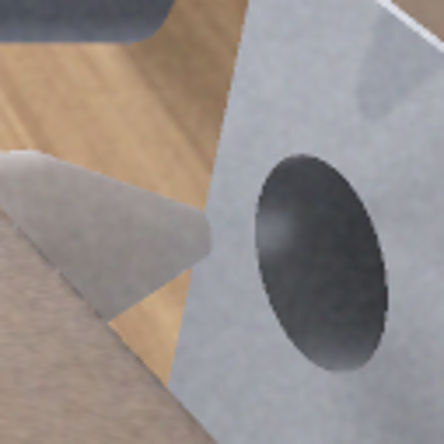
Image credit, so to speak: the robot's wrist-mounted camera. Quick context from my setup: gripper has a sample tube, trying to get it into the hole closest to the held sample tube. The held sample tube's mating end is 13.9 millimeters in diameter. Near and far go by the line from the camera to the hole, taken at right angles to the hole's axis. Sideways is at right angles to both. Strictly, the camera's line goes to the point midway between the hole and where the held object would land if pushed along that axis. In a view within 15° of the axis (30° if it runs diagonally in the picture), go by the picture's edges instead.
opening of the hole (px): (317, 262)
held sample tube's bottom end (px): (200, 232)
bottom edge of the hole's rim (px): (342, 373)
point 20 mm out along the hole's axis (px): (75, 293)
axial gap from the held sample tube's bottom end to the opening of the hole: 7.6 mm
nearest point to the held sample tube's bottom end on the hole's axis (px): (228, 273)
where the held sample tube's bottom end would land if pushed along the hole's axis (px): (288, 222)
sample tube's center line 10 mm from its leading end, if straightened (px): (79, 247)
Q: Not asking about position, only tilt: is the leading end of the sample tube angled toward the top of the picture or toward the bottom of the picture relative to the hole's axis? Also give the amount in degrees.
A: 1° down
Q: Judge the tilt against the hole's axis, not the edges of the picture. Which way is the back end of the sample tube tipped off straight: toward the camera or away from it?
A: The back end is tipped away from the camera.
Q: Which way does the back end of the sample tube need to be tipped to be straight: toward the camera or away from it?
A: The back end needs to be tipped toward the camera.
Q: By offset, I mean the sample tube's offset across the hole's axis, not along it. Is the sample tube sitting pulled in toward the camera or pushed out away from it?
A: Pushed out away from the camera, 2.6 mm.
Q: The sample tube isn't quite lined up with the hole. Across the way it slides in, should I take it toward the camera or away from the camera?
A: toward
